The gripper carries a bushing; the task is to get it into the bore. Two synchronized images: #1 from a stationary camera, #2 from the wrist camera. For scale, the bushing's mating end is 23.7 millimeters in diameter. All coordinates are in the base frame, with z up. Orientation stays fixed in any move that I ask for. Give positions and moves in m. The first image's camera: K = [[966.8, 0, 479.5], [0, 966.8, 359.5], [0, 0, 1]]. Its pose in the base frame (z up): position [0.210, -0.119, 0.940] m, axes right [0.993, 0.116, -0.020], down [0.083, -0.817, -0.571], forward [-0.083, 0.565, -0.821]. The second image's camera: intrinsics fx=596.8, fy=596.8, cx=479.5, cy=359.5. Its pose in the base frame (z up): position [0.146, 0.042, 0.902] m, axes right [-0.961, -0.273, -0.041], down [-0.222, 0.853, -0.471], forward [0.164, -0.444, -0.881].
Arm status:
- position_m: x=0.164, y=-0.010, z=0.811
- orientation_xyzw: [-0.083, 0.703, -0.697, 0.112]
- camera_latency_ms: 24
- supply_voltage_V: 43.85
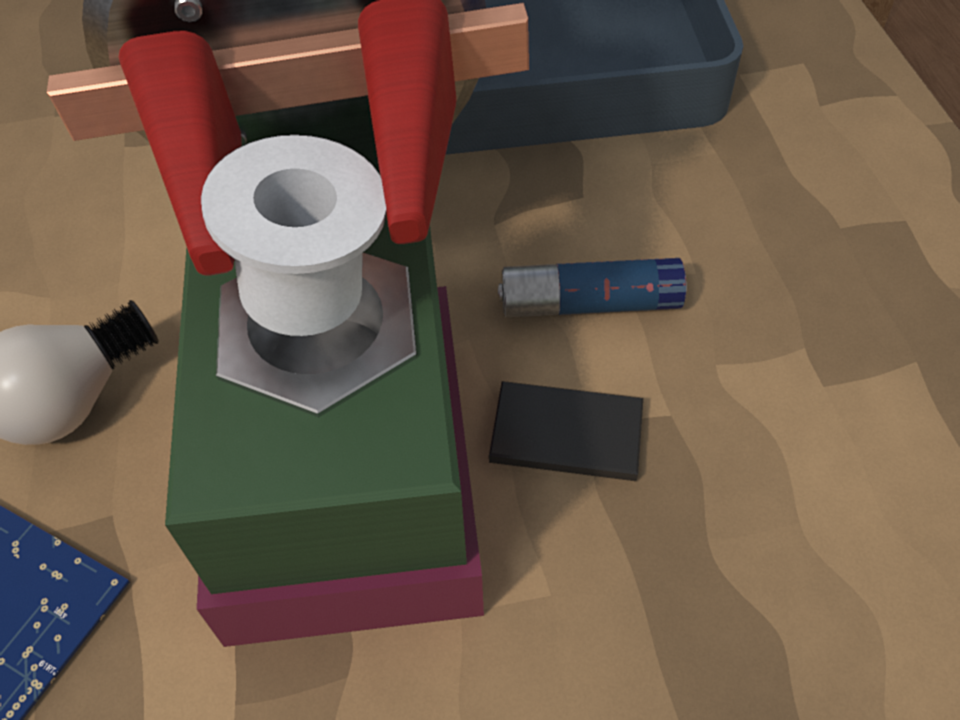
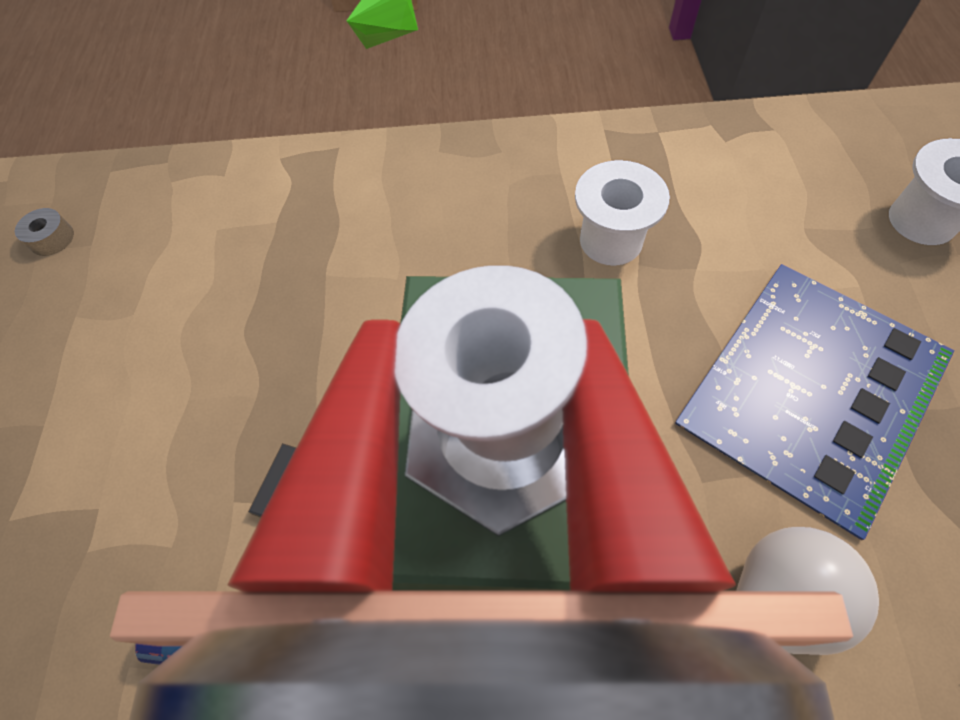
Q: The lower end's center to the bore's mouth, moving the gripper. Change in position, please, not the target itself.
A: x=0.001, y=0.001, z=-0.010
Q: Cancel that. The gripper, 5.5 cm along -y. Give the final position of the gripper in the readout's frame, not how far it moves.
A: x=0.164, y=-0.065, z=0.811
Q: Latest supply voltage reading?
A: 43.85 V
